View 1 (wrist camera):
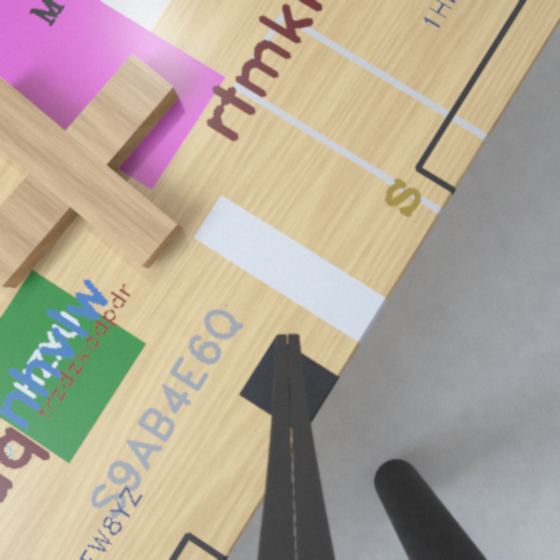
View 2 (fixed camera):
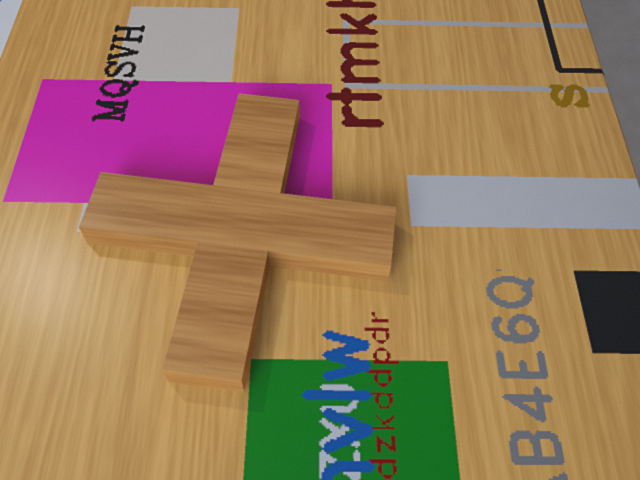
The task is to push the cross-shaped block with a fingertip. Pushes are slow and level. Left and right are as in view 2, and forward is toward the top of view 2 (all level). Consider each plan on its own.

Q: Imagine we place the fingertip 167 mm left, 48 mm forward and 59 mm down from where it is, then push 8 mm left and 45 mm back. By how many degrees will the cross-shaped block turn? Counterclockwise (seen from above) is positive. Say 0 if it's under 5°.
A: 27

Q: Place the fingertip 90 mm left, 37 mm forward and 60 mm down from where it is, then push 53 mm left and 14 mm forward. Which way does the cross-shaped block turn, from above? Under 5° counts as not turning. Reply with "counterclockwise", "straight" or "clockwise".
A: counterclockwise

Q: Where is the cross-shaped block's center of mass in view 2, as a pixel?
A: (241, 225)
